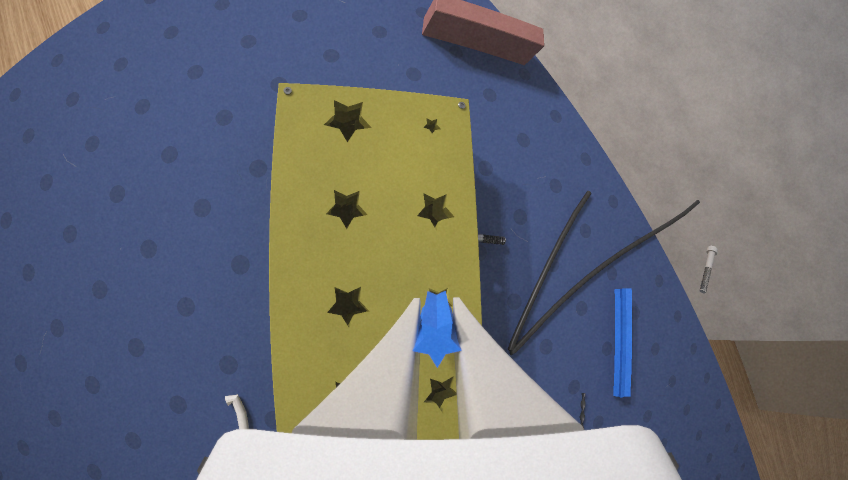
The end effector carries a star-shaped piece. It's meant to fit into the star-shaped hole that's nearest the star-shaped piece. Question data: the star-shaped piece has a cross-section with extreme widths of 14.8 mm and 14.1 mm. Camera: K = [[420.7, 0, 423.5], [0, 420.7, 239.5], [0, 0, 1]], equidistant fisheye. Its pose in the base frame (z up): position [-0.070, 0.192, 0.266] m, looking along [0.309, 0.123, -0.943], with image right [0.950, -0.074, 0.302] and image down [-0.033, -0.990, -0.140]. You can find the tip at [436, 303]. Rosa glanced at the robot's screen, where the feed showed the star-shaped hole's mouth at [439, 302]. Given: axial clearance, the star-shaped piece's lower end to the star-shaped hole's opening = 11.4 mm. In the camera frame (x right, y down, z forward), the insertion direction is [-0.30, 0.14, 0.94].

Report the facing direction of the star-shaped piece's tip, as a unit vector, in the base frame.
[0.34, 0.10, -0.94]
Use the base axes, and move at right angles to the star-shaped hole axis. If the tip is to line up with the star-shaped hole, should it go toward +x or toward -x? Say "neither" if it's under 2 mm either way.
+x
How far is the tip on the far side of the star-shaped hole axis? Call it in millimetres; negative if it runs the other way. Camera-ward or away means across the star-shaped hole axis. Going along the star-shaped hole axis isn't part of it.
-5.5
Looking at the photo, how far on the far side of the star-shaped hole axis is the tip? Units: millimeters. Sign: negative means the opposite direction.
-5.5
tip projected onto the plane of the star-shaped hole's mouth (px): [429, 303]
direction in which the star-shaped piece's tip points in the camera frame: [0.03, 0.02, 1.00]
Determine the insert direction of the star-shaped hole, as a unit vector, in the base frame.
[0.00, 0.00, -1.00]
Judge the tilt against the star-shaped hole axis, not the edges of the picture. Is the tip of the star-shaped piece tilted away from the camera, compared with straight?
Yes
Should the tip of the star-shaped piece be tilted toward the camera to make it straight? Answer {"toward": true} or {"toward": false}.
{"toward": true}
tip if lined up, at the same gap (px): [446, 302]
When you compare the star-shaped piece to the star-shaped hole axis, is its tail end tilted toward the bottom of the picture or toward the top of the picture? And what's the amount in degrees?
7.6° down
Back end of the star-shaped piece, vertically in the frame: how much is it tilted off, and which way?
7.6°, down
